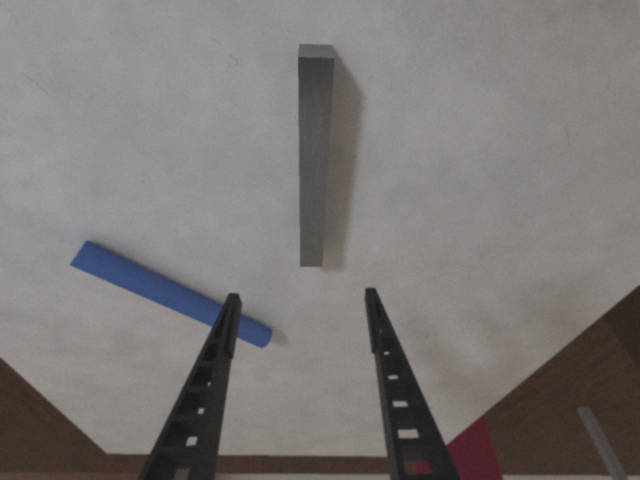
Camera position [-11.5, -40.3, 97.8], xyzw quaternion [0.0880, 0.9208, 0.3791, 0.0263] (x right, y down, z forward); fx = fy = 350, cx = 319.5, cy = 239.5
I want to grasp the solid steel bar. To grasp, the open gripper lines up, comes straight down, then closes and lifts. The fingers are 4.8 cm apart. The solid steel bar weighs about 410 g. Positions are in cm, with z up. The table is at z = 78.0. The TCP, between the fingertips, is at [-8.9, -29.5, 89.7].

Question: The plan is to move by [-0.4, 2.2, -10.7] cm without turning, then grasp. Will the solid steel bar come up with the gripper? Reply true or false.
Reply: true

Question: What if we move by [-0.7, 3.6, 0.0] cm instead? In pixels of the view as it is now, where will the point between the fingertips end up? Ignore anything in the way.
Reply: [335, 340]

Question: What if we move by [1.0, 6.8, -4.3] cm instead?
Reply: [311, 305]
